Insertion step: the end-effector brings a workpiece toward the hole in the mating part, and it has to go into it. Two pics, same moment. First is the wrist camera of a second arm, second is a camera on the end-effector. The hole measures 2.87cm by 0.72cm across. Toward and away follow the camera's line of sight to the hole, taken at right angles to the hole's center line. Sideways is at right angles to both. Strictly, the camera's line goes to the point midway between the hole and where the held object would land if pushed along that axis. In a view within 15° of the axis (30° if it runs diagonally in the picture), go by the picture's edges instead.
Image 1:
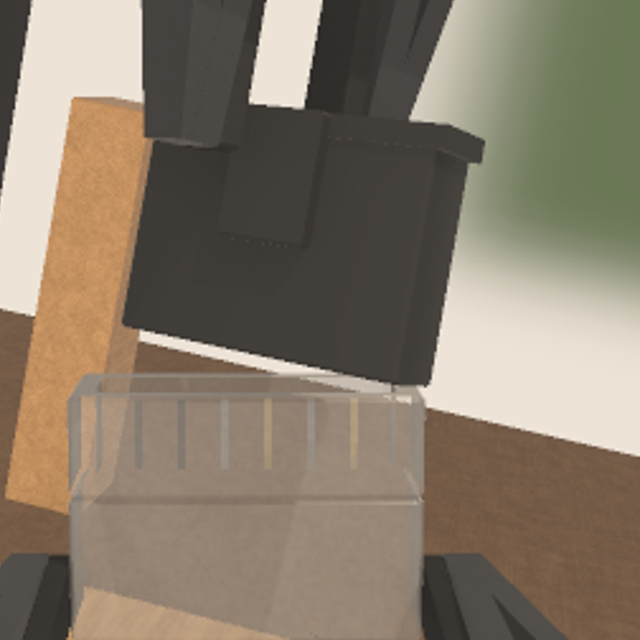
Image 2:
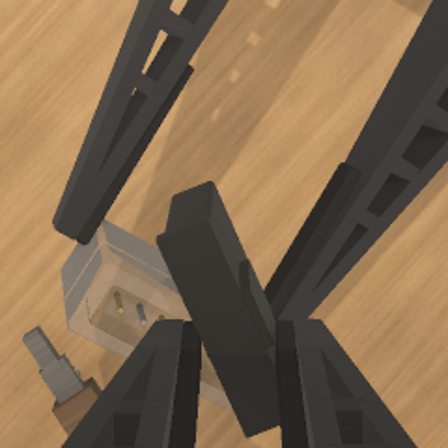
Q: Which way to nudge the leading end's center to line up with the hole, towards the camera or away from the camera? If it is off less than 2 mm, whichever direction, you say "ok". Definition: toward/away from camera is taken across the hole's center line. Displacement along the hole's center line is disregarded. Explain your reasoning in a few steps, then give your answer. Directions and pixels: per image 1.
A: Image 1: leading end at [268, 355], hole at [246, 385]
Image 2: leading end at [229, 271], hole at [179, 344]
Let g be the gap along the axis, d the offset away from image 1's camera, and s the offset to the right in image 1
s ≈ 2.0 mm
In image 1 it looks 2.5 mm out along the axis: 0.98 g + 0.2 d = 2.5
In image 2 it looks 10.4 mm across the axis (right is positive): -0.78 d - 0.63 s = 10.4
Solving: g = 5.6 mm, d = -14.9 mm
Answer: Away
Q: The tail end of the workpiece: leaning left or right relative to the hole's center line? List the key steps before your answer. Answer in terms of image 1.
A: Leading end at [268, 355]
20 mm back along its center line: [308, 125]
If it were straight, that would be at [269, 120]
The difference has a component of 40.3 px right
At about 11.75 px/mm, that's 40.3 / 11.75 = 3.4 mm
Its tail end leans asin(3.4 / 20) = 10° that way, so its leading end points left
Answer: Right
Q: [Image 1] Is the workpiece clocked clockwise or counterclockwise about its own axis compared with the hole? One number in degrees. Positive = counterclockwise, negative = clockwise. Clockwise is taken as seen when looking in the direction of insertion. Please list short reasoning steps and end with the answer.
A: Across its leading end, its midline runs from [140, 327] to [414, 387]
Matched to the hole, that would run from [106, 327] to [429, 383]
So it's rolled about 34° clockwise
Answer: -34
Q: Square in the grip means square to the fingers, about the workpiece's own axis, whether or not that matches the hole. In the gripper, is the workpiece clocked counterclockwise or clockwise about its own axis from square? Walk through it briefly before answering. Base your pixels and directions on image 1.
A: Across its leading end, its midline runs from [140, 327] to [414, 387]
Square in the fingers, that would run from [183, 332] to [372, 382]
So it's rolled about 23° counterclockwise
Answer: Counterclockwise
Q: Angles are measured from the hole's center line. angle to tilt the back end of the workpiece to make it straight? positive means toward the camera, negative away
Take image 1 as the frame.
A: +7°
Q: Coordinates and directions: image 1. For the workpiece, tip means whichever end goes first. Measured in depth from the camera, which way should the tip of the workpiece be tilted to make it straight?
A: Away from the camera
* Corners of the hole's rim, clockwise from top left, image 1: [102, 377], [389, 377], [397, 392], [94, 392]
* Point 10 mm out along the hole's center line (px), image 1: [246, 282]
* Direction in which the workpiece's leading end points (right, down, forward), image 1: [-0.17, 0.99, 0.00]
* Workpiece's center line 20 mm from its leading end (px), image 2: [227, 329]
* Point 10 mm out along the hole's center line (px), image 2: [189, 374]
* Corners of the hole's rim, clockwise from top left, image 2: [112, 283], [267, 364], [242, 401], [86, 323]
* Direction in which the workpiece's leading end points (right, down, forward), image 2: [-0.03, -0.22, 0.98]
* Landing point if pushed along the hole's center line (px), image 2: [221, 258]
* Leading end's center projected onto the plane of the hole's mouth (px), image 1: [268, 420]
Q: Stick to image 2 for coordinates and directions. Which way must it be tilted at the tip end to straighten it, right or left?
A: left
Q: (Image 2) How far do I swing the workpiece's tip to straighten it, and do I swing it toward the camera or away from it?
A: 4°, toward the camera
